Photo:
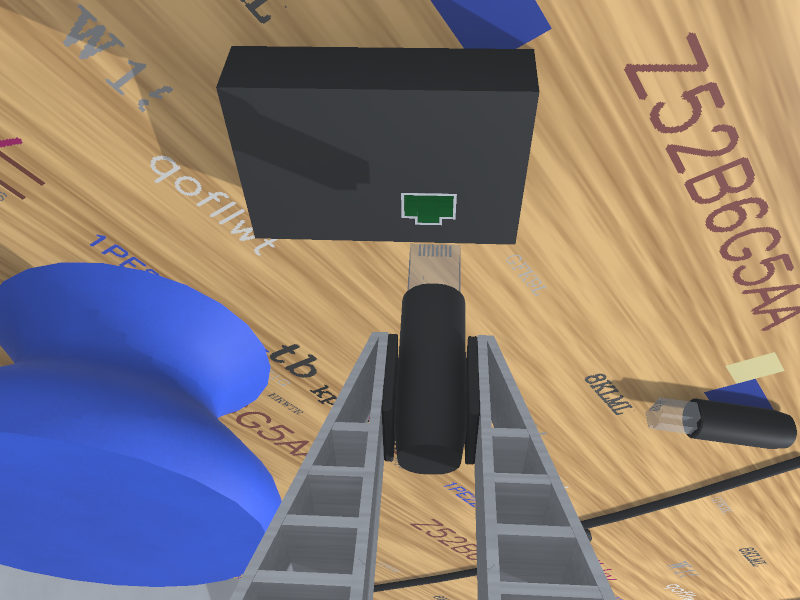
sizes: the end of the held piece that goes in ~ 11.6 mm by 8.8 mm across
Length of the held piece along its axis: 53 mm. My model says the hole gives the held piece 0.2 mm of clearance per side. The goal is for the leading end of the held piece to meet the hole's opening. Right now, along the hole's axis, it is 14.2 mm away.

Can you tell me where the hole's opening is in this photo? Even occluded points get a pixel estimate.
x=428, y=206

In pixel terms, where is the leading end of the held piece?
x=435, y=253

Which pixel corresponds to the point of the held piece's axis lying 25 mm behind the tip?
x=432, y=339

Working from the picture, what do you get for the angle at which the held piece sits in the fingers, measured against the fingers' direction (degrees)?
8.2

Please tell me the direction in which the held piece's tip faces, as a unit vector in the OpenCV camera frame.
[0.05, -0.78, 0.63]

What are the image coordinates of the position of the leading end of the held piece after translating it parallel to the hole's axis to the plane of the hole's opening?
x=436, y=211

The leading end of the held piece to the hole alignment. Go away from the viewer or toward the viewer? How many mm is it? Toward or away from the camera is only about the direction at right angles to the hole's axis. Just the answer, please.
1.6 mm toward

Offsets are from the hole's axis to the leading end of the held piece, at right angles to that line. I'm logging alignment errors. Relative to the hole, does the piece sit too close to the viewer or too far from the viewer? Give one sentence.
It sits too far from the viewer.

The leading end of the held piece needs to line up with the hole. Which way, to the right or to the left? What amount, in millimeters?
1.9 mm left

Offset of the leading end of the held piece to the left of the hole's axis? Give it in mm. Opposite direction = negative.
-1.9

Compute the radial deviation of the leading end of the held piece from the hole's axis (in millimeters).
2.5
